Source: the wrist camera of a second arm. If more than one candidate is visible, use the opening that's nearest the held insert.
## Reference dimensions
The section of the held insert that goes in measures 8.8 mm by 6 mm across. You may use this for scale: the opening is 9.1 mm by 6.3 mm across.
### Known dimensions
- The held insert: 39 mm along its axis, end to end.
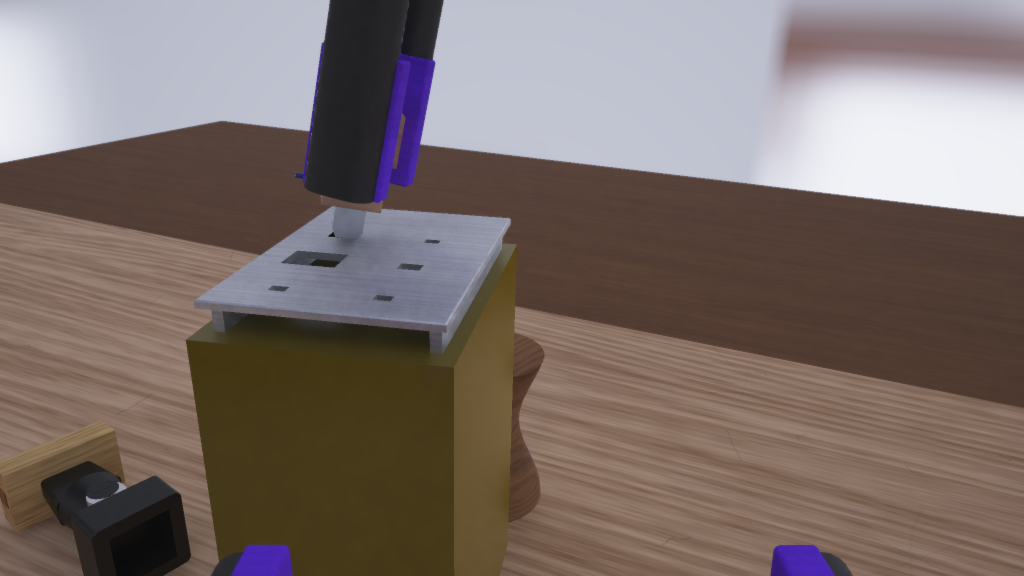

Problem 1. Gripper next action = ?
Swing the held insert's rear end 11.7° left, pivoting on its tip. Turn it 23.9° clockwise, as seen from its rear end. Move the held insert 3.8 mm farther from the camera. Then guide it straight in.

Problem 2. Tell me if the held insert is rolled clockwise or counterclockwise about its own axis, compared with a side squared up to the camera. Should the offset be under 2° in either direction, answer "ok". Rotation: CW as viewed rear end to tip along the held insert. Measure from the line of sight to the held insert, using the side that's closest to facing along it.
counterclockwise

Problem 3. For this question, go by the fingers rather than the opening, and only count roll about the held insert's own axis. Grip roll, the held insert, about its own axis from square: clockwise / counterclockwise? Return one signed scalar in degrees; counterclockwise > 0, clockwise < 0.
+23.9

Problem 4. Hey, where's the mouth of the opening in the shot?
(345, 234)

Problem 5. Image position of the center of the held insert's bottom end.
(345, 235)

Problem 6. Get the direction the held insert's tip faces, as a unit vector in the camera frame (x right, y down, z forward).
[-0.22, 0.92, 0.32]

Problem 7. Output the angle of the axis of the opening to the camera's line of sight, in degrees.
72.3°

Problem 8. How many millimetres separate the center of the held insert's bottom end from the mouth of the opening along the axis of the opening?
0.8 mm

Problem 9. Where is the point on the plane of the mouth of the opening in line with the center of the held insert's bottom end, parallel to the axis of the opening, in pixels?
(345, 238)
